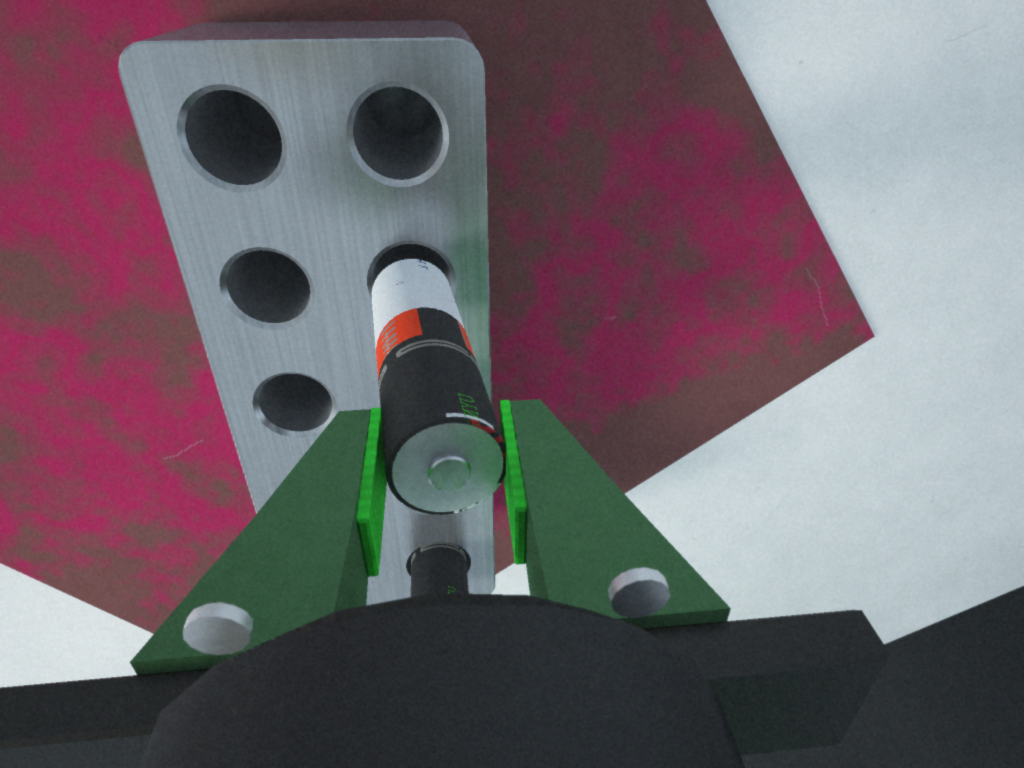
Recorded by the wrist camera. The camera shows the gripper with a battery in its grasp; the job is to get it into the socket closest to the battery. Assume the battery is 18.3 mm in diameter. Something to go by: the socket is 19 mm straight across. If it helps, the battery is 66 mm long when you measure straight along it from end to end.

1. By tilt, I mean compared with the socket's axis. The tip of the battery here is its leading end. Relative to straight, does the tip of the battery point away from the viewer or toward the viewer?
away
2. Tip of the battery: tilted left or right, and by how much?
Left by 5.2°
